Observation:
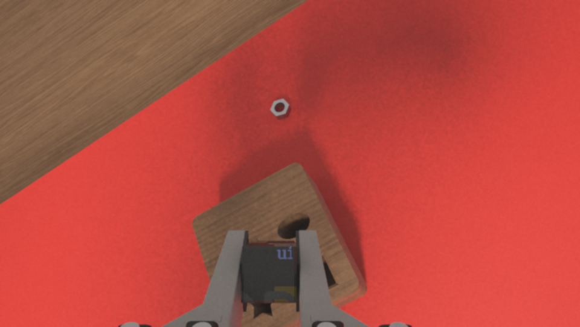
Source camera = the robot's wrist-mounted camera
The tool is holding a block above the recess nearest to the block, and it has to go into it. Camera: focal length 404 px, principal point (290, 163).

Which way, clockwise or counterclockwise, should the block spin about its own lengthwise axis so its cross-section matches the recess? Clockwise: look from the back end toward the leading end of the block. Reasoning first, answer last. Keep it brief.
Across its leading end, its midline runs from (259, 259) to (292, 259)
Matched to the recess, that would run from (261, 266) to (291, 251)
So it's rolled about 26° clockwise
=> Counterclockwise

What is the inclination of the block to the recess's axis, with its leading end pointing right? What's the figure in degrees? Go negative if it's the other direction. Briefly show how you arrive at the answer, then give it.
Leading end at (276, 259)
50 mm back along its center line: (269, 272)
If it were straight, that would be at (218, 234)
The difference has a component of 48.7 px right
At about 3.38 px/mm, that's 48.7 / 3.38 = 14.4 mm
Its back end leans asin(14.4 / 50) = 17° that way, so its leading end points left
=> -17

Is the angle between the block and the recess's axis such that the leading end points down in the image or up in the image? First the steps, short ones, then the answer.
Leading end at (276, 259)
50 mm back along its center line: (269, 272)
If it were straight, that would be at (218, 234)
The difference has a component of 39.1 px down in the image
At about 3.71 px/mm, that's 39.1 / 3.71 = 10.5 mm
Its back end leans asin(10.5 / 50) = 12° that way, so its leading end points up in the image
=> Up
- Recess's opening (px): (315, 275)
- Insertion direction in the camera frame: [0.29, 0.35, 0.89]
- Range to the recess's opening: 22.7 cm
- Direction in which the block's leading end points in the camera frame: [0.00, 0.16, 0.99]
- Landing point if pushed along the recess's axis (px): (317, 276)
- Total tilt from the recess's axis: 21°
